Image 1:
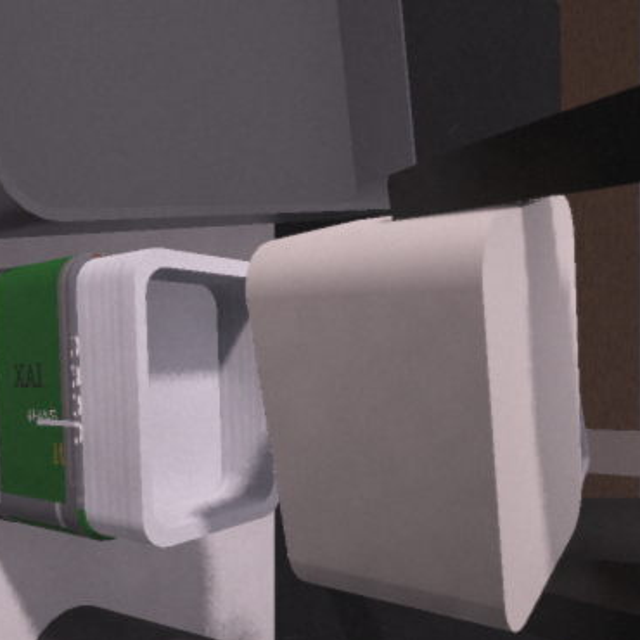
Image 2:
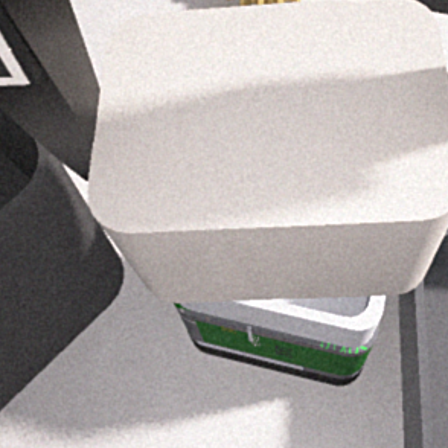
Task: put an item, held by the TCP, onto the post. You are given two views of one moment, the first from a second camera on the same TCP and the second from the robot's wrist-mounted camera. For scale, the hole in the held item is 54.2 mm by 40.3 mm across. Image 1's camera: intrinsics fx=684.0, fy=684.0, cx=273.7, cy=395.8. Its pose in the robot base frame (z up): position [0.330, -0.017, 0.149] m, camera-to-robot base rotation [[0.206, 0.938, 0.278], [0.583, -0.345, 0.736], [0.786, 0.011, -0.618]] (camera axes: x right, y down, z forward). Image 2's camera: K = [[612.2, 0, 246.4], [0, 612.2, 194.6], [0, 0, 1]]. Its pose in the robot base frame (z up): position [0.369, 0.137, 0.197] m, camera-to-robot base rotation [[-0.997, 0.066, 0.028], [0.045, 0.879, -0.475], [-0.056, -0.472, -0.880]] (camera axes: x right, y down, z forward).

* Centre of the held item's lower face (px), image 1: (338, 393)
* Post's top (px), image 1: (217, 394)
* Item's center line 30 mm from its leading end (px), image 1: (510, 401)
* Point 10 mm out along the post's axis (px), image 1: (256, 395)
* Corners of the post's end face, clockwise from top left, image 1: (133, 243), (275, 265), (282, 511), (144, 554)
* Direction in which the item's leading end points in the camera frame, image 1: [-0.80, -0.04, 0.59]
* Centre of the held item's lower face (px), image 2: (280, 201)
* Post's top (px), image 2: (283, 234)
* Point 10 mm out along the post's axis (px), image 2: (283, 216)
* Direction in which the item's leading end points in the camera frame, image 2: [0.09, 0.45, 0.89]
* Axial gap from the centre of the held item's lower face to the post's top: 25.2 mm
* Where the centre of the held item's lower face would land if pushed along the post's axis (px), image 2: (280, 249)
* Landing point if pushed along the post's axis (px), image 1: (230, 392)
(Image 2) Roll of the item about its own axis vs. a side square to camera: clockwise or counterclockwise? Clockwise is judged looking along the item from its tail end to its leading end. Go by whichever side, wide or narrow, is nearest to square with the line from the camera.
Clockwise
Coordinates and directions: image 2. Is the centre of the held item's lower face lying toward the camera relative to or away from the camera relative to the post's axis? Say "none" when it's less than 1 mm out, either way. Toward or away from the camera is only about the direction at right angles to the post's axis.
Toward
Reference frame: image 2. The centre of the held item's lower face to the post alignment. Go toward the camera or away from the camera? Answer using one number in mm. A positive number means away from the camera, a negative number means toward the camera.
3.9
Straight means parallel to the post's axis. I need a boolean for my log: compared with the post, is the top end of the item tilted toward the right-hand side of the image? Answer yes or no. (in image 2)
no
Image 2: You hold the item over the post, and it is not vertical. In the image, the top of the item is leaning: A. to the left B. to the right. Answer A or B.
A
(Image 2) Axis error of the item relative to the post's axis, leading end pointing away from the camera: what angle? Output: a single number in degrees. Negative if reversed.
1.1
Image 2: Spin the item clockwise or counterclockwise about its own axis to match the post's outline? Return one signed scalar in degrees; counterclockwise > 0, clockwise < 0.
-14.8
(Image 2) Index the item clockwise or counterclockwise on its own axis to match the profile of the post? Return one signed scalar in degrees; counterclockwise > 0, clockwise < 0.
-14.8
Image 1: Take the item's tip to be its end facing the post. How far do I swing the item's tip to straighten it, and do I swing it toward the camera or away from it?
1.7°, away from the camera
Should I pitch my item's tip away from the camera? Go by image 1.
Yes.
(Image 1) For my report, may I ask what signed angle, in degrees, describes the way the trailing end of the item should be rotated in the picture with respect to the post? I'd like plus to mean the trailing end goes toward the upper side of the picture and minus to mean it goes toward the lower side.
+1.7°
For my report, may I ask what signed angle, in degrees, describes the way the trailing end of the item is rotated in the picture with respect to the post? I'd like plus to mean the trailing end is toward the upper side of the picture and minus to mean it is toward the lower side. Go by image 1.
-1.7°
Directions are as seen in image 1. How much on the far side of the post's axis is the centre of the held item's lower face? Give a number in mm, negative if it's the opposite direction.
4.0
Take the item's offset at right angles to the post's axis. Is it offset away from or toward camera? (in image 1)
Away
